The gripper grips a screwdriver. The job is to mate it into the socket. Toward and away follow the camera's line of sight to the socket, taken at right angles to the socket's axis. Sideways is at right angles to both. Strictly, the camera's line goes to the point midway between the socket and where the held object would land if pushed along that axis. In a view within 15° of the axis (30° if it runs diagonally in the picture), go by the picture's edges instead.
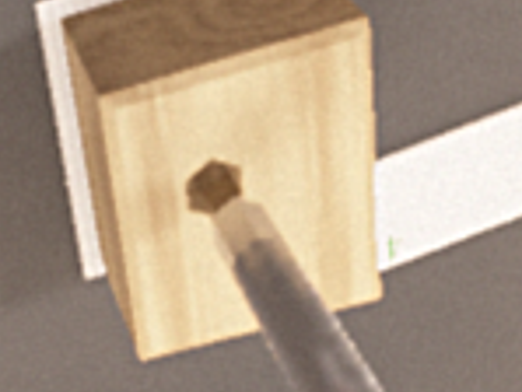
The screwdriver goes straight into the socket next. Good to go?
Yes. It's lined up and straight, so guide it straight in.
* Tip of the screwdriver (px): (236, 222)
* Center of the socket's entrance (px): (214, 188)
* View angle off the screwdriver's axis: 29 deg
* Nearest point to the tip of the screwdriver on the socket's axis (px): (235, 225)
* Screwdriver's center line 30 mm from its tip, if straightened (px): (323, 368)
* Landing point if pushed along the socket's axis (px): (215, 186)
